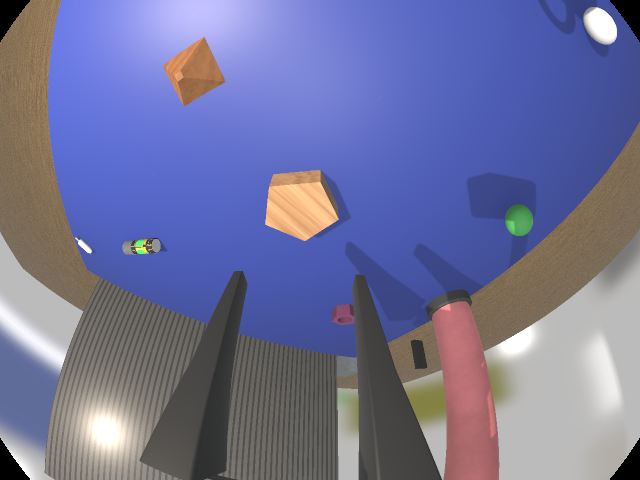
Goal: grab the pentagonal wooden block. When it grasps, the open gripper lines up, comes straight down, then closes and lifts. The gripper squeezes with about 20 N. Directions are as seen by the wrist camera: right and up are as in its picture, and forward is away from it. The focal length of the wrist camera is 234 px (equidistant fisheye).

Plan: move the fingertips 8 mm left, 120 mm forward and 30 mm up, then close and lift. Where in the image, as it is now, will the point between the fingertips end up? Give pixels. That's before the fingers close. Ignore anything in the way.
[301, 233]

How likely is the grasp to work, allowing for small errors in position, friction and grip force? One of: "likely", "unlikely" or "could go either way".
unlikely

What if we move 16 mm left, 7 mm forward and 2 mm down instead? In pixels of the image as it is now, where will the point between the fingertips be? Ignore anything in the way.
[274, 281]

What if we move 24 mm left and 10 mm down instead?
[259, 294]

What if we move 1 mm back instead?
[298, 280]

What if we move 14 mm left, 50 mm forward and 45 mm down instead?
[288, 322]

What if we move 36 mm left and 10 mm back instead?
[233, 281]

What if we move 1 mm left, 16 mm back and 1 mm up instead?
[293, 283]

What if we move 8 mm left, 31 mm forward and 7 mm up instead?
[291, 263]
